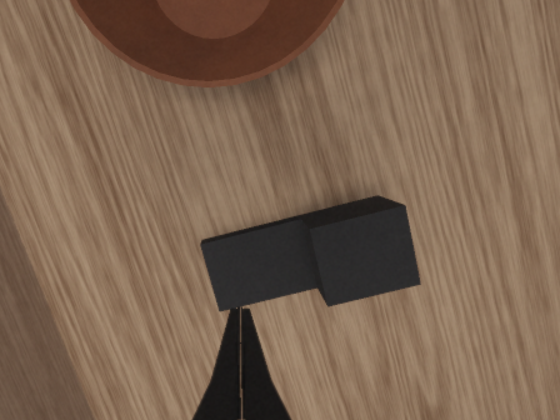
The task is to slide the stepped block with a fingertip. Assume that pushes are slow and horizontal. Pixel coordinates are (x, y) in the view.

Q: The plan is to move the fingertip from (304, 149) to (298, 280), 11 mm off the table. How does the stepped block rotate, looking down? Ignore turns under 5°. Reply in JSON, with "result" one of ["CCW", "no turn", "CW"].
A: {"result": "CCW"}
